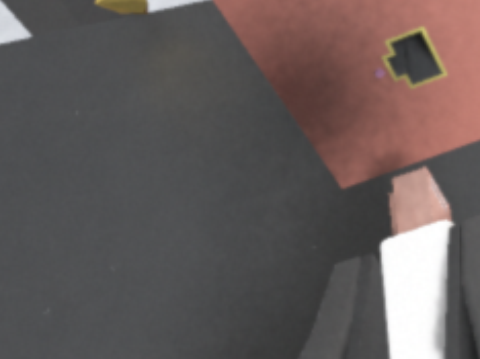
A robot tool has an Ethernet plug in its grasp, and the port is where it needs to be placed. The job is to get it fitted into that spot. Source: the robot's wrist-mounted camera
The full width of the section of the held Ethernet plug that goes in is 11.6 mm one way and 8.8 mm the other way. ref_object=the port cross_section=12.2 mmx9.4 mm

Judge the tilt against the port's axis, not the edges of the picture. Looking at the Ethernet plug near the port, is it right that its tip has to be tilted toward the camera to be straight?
No
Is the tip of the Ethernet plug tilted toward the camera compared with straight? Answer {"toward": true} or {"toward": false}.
{"toward": true}
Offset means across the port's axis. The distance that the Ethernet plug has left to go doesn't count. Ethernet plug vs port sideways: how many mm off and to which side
2.2 mm, left
